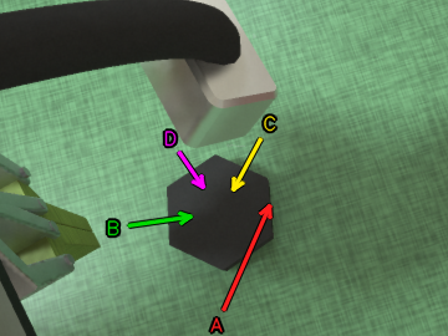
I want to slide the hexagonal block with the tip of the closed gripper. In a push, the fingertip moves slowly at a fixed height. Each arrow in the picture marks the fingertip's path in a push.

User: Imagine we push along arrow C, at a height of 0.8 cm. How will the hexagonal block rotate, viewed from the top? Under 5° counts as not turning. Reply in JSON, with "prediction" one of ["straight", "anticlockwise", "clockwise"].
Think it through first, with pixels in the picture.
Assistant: The push goes from (260, 139) to (233, 189).
In the picture, it goes mostly down.
The center of mass is at (221, 213).
The push's line passes through the center of mass.
Pushing down, through the center of mass, slides it with almost no turn.
Answer: {"prediction": "straight"}
